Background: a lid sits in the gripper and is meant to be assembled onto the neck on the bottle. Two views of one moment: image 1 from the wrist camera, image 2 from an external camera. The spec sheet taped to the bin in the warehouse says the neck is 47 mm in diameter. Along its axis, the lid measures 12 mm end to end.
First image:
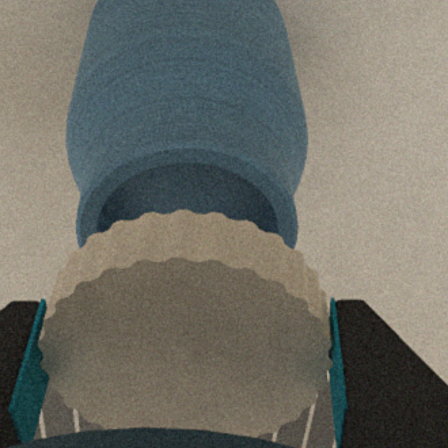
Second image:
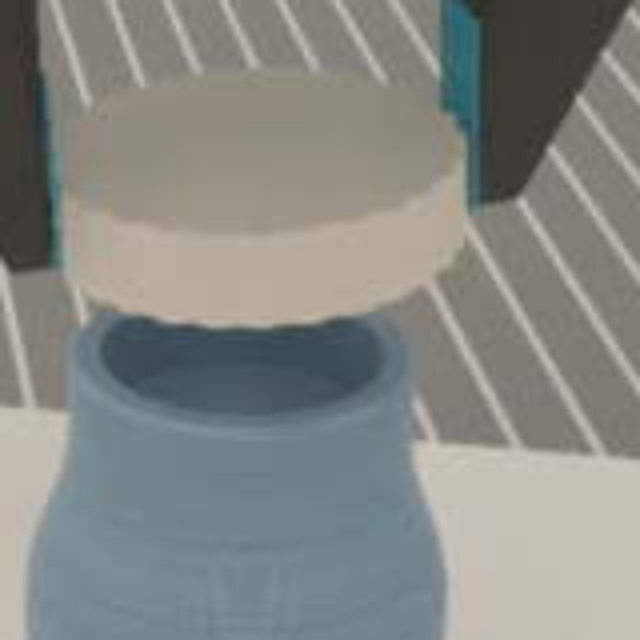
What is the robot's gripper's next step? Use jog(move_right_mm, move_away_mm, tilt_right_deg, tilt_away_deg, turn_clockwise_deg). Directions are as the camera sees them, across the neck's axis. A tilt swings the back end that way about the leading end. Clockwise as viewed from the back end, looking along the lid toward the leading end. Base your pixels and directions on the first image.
jog(-0.5, -4.5, 4, -1, 0)
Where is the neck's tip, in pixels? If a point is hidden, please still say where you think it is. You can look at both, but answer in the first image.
[188, 237]
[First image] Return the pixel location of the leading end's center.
[191, 316]
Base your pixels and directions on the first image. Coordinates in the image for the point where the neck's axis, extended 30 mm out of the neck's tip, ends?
[188, 343]
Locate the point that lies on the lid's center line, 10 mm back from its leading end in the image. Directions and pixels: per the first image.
[188, 355]
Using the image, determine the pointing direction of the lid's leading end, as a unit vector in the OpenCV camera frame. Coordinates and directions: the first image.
[-0.02, -0.66, 0.75]
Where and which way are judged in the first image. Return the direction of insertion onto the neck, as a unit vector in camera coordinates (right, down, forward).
[-0.08, -0.65, 0.76]
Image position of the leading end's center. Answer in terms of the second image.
[256, 234]
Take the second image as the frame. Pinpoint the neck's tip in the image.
[242, 350]
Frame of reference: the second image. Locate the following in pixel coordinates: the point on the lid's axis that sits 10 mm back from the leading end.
[254, 162]
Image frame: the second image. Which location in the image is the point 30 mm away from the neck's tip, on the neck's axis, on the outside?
[247, 140]
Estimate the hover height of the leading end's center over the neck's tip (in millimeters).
19
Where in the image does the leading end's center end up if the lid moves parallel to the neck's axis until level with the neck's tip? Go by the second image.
[252, 365]
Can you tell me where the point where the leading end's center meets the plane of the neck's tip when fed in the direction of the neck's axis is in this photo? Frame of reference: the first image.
[191, 253]
